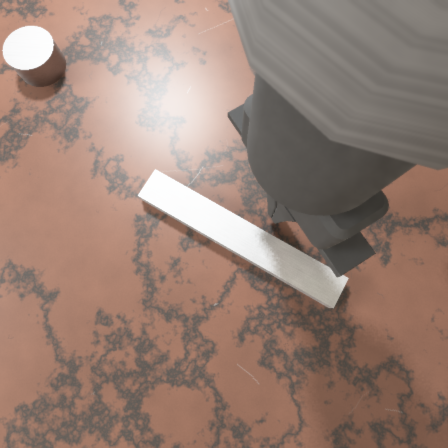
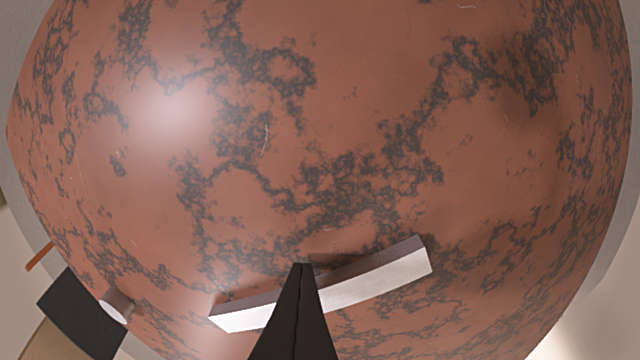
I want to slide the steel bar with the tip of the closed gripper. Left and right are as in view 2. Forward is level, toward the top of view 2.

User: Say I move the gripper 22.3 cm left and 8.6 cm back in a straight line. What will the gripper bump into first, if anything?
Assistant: The solid steel cylinder
